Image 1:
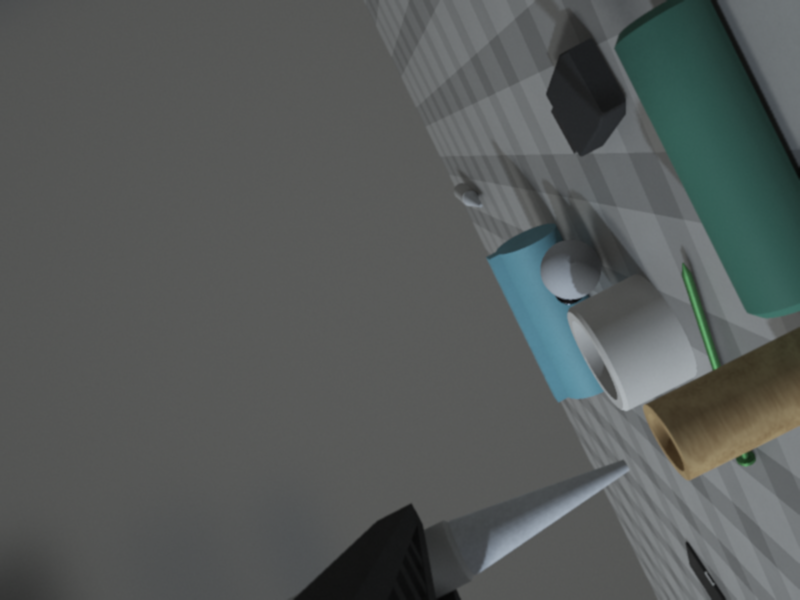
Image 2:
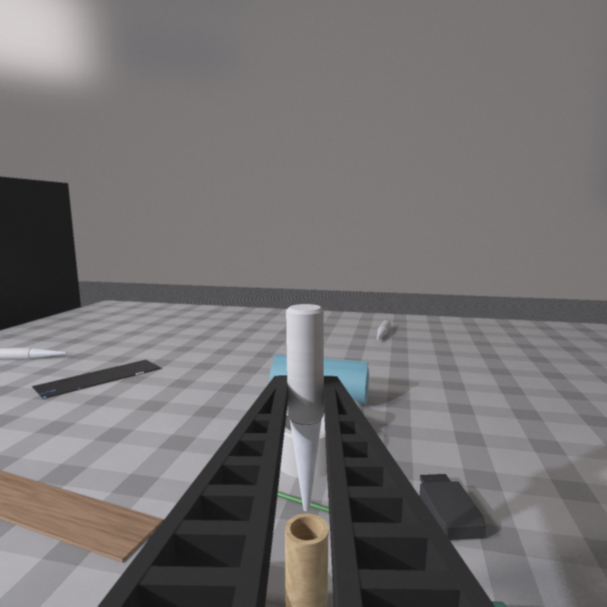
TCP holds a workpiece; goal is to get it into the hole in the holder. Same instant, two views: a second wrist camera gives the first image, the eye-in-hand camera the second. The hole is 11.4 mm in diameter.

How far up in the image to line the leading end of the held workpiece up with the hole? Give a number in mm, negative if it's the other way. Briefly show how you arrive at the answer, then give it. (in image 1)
Leading end at (626, 464), hole at (665, 442)
Gap along the axis ≈ 8.2 mm
Pushed straight in, it lands at (668, 443)
Its miss has a component of 2.8 px down in the image
Scale that way ≈ 5.97 px/mm
Offset = 2.8 / 5.97 = 0.5 mm
So: 0.5
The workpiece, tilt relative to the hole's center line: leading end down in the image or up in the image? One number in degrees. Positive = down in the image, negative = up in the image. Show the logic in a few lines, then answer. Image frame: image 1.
Leading end at (626, 464)
30 mm back along its center line: (475, 540)
If it were straight, that would be at (475, 540)
The difference has a component of 0.8 px down in the image
At about 5.91 px/mm, that's 0.8 / 5.91 = 0.1 mm
Its back end leans asin(0.1 / 30) = 0° that way
So: 0
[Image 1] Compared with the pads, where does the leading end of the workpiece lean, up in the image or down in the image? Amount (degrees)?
up, 1°
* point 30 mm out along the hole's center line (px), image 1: (515, 517)
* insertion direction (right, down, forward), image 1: [0.89, -0.46, -0.04]
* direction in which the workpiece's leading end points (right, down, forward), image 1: [0.88, -0.47, -0.05]
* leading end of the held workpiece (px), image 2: (306, 509)
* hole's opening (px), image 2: (306, 528)
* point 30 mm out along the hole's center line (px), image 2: (306, 447)
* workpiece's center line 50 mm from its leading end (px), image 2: (305, 365)
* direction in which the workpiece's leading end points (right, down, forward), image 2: [0.01, 0.98, 0.19]
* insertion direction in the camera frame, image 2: [0.00, 0.98, 0.20]
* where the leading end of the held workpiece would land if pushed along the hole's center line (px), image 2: (306, 530)
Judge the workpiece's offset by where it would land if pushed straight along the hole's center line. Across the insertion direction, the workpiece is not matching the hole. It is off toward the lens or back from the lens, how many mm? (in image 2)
Toward the lens, 1.3 mm.
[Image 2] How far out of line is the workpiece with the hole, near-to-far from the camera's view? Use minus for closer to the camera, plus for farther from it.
-1.3 mm
